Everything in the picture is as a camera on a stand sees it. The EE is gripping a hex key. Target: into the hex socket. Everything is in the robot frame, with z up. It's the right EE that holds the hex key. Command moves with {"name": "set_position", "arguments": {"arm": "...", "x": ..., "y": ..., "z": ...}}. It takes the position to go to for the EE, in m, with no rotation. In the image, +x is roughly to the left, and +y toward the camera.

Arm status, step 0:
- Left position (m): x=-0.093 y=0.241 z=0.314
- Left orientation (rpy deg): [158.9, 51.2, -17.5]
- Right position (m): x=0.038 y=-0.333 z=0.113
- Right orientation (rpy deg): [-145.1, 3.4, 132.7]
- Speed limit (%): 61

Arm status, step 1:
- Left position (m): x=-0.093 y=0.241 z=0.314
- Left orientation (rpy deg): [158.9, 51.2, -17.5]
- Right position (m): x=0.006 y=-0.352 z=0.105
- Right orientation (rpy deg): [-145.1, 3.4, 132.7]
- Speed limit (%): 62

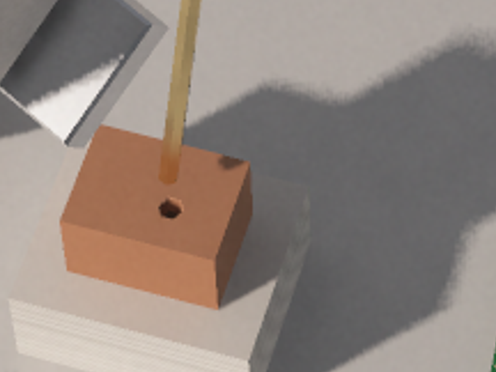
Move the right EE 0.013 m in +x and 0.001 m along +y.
{"name": "set_position", "arguments": {"arm": "right", "x": 0.019, "y": -0.351, "z": 0.105}}

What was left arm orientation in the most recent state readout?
[158.9, 51.2, -17.5]
